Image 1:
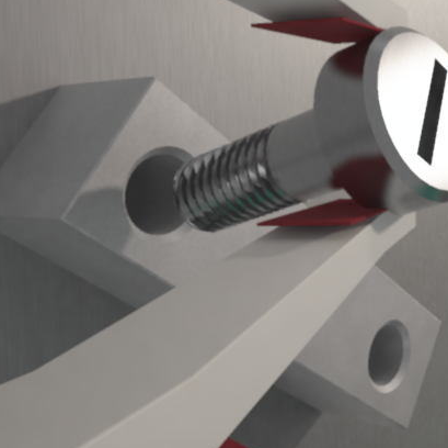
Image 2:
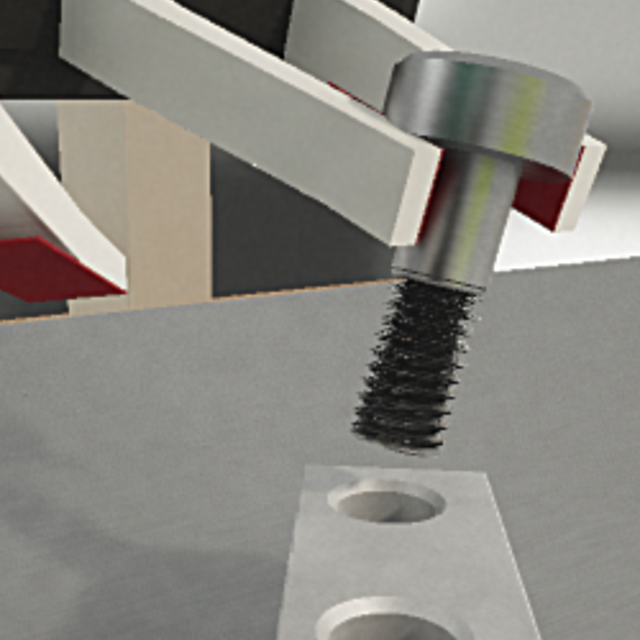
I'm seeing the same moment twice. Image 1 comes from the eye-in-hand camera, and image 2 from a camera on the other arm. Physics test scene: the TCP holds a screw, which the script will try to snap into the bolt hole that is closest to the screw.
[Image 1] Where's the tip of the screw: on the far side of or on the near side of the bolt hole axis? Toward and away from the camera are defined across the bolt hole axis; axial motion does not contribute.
Far side
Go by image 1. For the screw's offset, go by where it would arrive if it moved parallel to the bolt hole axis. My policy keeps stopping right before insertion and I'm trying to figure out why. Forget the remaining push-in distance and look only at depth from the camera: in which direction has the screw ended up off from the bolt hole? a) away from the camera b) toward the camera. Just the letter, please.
a
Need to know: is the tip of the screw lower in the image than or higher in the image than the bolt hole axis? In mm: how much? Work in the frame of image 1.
Higher, 0.2 mm
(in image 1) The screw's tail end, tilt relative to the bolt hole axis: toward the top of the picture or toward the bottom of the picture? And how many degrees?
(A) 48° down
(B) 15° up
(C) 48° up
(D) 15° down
B
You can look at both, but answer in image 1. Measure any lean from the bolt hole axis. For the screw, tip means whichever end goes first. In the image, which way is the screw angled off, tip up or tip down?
Tip down
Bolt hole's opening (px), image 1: [166, 194]
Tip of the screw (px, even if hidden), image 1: [205, 194]
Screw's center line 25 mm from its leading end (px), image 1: [274, 169]
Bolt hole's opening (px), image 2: [386, 500]
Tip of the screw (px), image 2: [394, 443]
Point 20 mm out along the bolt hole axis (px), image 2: [391, 409]
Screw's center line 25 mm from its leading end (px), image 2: [426, 324]
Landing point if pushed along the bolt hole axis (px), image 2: [390, 502]
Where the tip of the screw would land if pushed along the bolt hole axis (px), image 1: [171, 193]
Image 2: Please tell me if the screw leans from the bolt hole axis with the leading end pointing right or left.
Left
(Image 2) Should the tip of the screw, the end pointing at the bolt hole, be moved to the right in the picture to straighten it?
Yes
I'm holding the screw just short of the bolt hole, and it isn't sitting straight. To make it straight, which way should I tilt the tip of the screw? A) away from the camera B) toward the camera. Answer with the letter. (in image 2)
A
